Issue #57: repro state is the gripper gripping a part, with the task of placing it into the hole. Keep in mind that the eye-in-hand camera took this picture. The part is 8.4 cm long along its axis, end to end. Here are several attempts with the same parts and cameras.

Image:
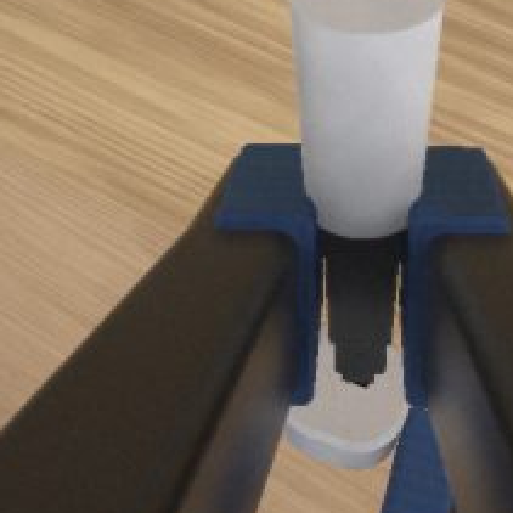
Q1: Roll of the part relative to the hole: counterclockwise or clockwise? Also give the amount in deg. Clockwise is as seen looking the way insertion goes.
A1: 15.9° counterclockwise

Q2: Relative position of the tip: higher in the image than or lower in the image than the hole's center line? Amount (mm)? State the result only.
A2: 2.2 mm lower

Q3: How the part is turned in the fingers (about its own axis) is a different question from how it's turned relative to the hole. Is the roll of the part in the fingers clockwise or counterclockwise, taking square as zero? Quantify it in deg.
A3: 0.0°
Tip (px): [359, 377]
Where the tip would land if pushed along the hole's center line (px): [357, 392]

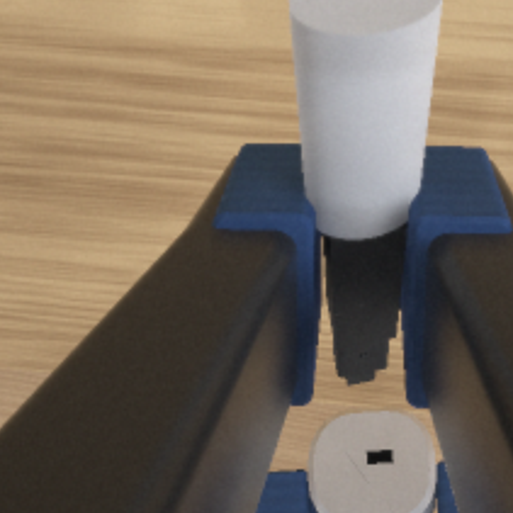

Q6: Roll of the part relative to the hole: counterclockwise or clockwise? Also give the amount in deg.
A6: 9.3° counterclockwise

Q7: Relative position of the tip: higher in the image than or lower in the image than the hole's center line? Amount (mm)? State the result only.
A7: 4.6 mm higher

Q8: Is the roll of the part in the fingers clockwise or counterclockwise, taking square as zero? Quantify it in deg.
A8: 12.3° counterclockwise
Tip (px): [359, 377]
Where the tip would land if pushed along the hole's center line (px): [369, 427]

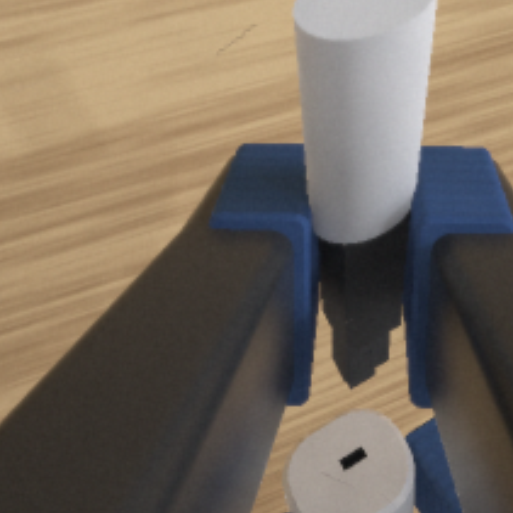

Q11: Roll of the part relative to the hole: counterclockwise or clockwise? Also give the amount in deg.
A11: 1.4° clockwise

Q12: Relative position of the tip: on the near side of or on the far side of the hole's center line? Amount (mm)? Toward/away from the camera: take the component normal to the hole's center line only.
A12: 1.0 mm to the far side

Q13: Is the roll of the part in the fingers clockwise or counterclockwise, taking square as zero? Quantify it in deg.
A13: 30.0° counterclockwise
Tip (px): [360, 377]
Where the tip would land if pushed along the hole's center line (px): [364, 450]

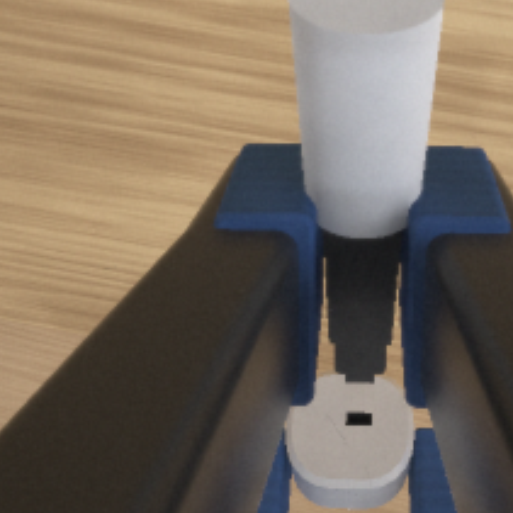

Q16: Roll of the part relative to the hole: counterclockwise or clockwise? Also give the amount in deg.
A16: 0.0°

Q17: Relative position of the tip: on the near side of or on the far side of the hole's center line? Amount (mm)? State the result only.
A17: 0.0 mm

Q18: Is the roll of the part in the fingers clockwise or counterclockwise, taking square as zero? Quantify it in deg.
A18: 0.0°
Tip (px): [359, 377]
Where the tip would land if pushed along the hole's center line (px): [359, 418]
